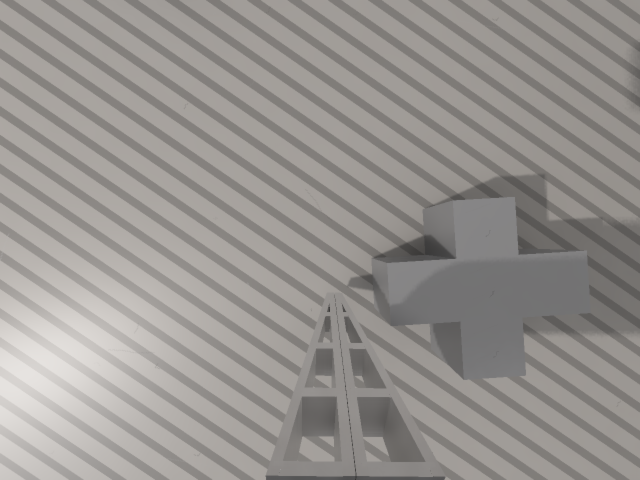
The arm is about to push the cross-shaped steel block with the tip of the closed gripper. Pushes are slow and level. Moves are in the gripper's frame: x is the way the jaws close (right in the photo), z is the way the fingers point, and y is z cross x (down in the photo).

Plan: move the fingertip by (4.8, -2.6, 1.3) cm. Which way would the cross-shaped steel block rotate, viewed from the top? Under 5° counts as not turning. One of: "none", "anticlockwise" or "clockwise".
clockwise

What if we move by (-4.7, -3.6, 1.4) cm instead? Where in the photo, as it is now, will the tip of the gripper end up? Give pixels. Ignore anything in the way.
(244, 220)
